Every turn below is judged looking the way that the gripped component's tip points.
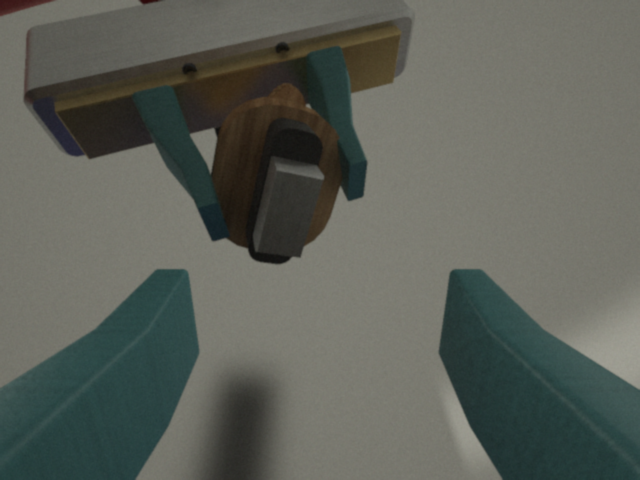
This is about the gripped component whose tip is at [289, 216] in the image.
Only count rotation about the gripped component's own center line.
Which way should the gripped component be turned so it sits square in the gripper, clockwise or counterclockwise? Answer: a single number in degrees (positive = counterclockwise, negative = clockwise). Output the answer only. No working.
-26
